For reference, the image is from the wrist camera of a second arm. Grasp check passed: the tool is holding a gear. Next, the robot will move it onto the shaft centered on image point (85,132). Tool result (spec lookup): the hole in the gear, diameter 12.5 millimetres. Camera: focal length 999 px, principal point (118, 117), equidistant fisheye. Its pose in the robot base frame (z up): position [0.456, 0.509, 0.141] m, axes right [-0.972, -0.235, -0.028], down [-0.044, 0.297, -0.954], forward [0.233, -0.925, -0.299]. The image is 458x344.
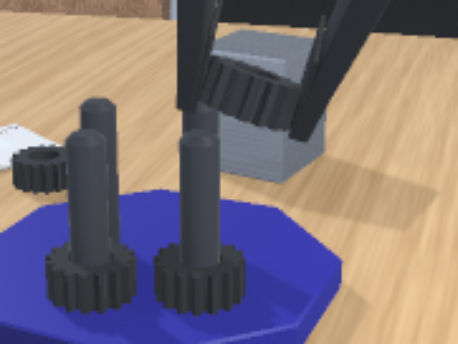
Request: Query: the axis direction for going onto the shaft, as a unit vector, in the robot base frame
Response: [0.00, 0.00, -1.00]
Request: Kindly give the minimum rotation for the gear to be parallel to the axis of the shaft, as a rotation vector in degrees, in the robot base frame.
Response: [-10, 18, 0]
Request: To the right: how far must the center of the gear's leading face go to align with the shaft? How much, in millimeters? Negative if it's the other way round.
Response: -41
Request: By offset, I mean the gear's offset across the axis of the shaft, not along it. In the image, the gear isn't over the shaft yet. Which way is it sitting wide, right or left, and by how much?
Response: Right, 41 mm
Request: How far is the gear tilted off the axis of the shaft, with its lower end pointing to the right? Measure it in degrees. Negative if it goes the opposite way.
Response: -19
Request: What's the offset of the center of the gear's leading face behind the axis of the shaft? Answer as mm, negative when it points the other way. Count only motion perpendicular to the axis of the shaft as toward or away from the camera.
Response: -5
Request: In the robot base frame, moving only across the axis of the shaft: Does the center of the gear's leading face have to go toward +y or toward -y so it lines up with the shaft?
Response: +y
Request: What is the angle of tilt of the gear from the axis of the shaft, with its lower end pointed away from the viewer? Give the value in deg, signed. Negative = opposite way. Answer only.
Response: -6
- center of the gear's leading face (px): (242, 113)
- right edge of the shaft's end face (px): (98, 132)
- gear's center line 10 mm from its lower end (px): (255, 76)
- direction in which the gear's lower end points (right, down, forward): [-0.31, 0.93, 0.20]
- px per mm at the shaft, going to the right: 3.8
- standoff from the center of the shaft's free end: 6 mm
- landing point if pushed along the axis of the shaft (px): (242, 136)
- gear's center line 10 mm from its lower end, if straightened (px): (242, 75)
